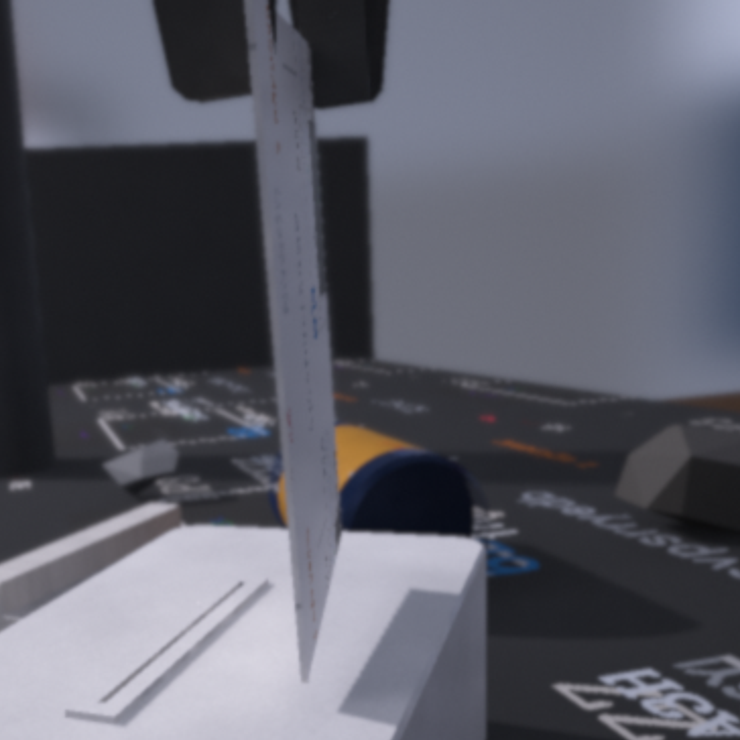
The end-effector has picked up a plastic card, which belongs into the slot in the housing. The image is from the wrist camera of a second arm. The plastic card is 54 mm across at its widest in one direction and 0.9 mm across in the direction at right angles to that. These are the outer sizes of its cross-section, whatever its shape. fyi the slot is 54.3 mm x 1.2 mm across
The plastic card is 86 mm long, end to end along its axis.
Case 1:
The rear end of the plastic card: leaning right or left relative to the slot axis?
left
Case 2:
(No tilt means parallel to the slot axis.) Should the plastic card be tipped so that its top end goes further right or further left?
right
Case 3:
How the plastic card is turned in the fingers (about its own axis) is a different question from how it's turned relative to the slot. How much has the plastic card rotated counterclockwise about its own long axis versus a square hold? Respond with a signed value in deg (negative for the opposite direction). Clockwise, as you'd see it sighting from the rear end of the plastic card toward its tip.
15
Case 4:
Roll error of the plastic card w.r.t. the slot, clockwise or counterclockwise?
counterclockwise
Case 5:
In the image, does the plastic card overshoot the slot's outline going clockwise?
No.
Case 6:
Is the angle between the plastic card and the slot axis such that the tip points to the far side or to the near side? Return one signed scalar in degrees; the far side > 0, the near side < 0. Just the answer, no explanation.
6
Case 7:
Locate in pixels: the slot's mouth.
[183, 632]
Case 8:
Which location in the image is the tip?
[324, 597]
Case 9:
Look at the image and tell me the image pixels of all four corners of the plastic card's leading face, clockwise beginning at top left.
[336, 538], [341, 538], [308, 678], [302, 678]
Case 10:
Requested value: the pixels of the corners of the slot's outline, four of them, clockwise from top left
[101, 698], [238, 583], [244, 583], [109, 699]
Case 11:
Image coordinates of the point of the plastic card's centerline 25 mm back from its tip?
[314, 452]
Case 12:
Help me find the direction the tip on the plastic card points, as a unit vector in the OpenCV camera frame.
[0.10, 0.94, 0.31]
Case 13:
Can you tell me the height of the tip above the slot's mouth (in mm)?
5.2 mm
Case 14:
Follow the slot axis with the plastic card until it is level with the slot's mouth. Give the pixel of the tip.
[326, 626]
